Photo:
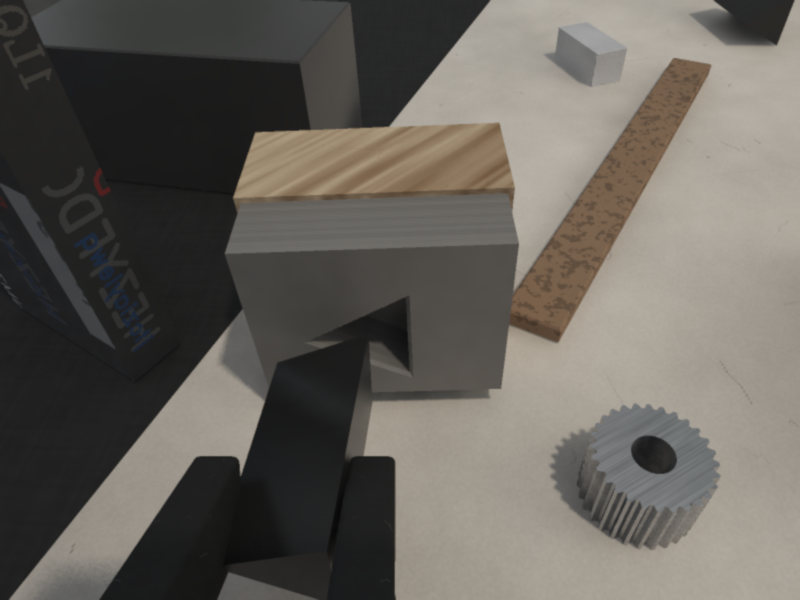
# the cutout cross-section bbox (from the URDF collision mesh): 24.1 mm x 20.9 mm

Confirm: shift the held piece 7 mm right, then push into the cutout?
Not yet. Swing the held piece's rear end 6 deg right, pivoting on its tip. Turn it 3 deg counterclockwise, as seen from its rear end. Then make that move, and push it straight in.
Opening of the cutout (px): [375, 340]
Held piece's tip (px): [339, 367]
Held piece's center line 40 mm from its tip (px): [294, 565]
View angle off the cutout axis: 49 deg
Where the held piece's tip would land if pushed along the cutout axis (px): [341, 339]
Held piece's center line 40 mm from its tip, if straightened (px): [321, 566]
